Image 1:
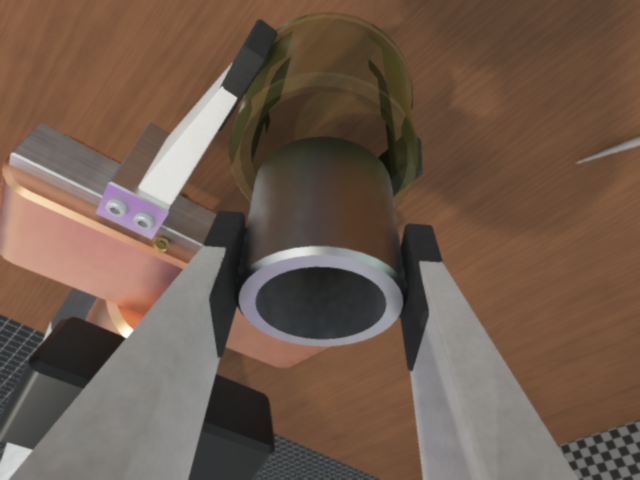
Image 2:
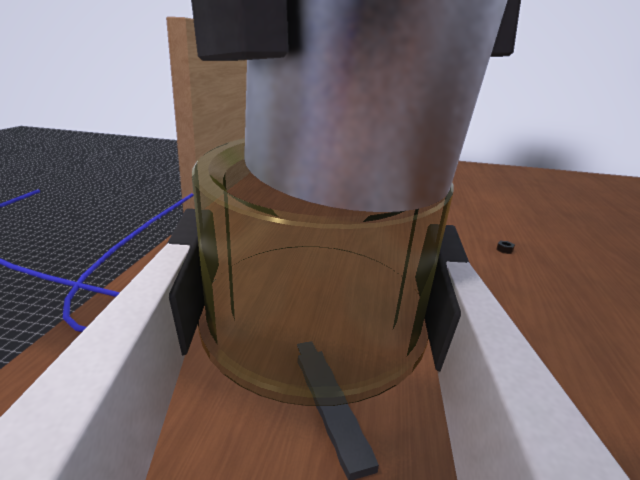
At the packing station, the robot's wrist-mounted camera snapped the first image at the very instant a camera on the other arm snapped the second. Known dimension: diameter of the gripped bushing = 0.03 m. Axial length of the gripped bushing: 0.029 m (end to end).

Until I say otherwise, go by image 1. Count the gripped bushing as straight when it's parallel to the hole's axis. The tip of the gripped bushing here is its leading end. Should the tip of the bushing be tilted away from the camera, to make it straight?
Yes

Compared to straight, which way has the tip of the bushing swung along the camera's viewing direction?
Toward the camera

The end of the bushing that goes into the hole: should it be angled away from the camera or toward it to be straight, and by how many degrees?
Away from the camera, 3°

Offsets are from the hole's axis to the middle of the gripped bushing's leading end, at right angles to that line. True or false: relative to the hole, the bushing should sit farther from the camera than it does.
False

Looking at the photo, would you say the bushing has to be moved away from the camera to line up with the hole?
No

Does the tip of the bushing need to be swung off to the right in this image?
Yes.

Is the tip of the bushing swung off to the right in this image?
No.

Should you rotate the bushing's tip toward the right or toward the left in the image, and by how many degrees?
Toward the right, 2°
